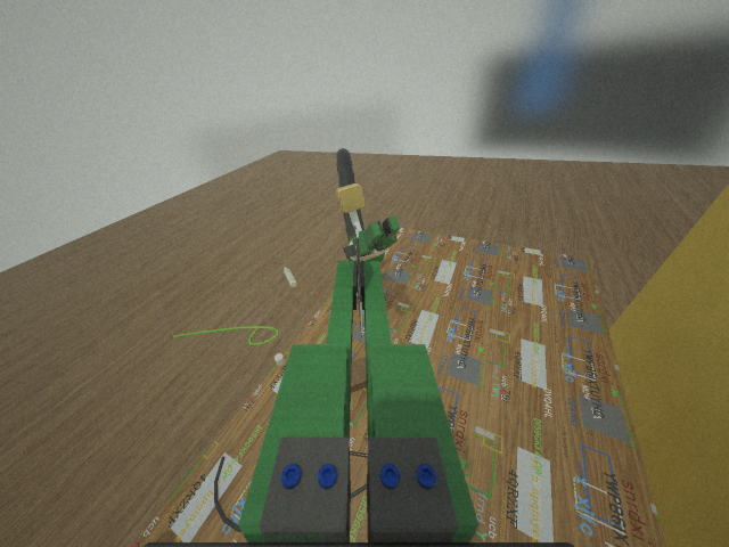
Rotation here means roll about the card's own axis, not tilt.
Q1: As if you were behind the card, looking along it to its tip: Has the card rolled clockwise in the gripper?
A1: No
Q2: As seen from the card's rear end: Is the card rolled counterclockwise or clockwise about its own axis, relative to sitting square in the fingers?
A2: Counterclockwise
